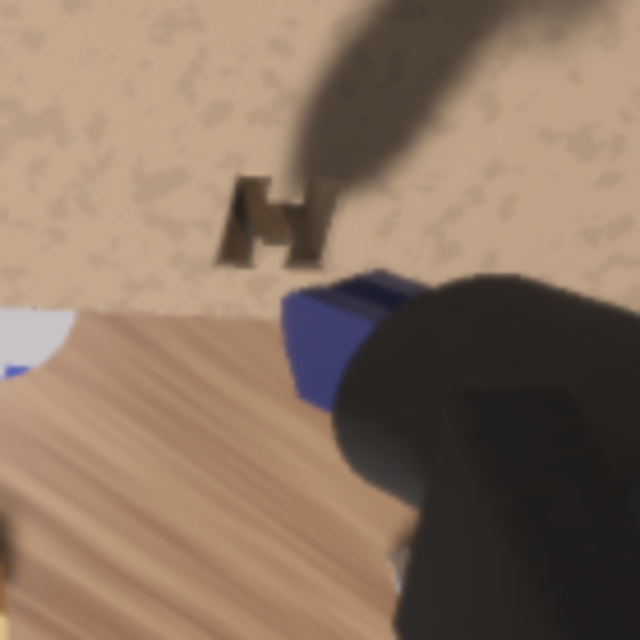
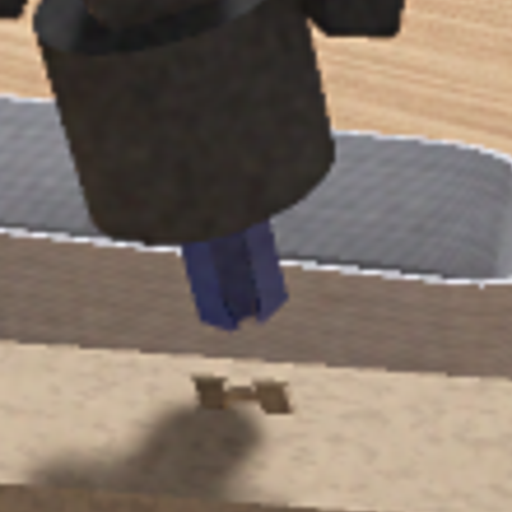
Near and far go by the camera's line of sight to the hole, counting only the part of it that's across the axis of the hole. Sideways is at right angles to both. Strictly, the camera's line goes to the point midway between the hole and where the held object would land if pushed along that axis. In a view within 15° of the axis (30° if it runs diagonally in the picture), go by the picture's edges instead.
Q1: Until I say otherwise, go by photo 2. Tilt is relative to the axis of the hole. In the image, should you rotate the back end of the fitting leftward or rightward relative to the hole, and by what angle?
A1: Rightward, 15.3°
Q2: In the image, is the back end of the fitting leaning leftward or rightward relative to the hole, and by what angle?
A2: Leftward, 15.3°
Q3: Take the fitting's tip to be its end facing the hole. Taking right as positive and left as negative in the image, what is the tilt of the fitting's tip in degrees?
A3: 15.3°
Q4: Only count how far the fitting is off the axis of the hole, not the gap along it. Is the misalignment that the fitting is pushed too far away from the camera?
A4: Yes
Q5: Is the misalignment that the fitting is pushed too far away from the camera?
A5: Yes
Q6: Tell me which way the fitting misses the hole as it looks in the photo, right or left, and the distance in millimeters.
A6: Left, 1.0 millimeters
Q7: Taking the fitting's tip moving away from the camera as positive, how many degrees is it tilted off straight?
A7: 30.4°
